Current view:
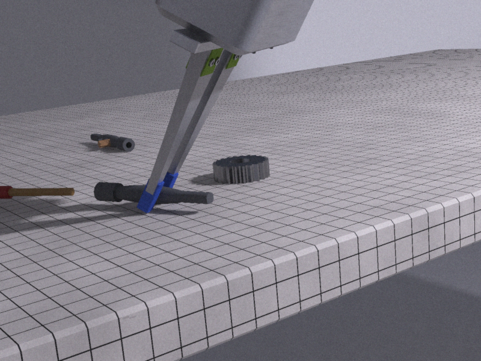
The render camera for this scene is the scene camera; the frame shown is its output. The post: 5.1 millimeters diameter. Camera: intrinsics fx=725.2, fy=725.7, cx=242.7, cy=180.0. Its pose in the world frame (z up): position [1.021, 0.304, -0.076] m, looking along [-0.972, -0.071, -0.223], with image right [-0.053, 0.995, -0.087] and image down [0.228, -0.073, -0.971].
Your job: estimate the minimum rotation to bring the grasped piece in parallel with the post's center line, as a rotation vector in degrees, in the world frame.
[0, 0, 11]
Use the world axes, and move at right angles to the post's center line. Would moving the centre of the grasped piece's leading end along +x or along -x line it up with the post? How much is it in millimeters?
0 mm
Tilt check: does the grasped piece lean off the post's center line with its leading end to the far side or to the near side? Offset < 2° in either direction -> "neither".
Far side
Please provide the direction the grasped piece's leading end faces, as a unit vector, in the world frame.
[-0.44, -0.90, 0.01]
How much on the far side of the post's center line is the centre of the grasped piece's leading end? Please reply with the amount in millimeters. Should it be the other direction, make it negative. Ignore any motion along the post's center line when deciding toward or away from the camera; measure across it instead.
0
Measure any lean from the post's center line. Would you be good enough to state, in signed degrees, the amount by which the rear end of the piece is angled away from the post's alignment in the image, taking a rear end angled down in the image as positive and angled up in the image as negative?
+3.2°
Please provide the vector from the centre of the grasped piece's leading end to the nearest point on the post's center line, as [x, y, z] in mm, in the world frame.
[0.0, 0.0, -0.1]
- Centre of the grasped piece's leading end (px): (99, 191)
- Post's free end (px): (72, 191)
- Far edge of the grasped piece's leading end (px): (105, 191)
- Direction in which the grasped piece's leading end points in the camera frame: [-0.87, -0.04, 0.49]
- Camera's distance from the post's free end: 47.0 cm
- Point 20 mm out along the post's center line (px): (100, 191)
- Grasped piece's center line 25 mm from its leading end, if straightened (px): (136, 191)
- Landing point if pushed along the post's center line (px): (72, 191)
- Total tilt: 11.2°
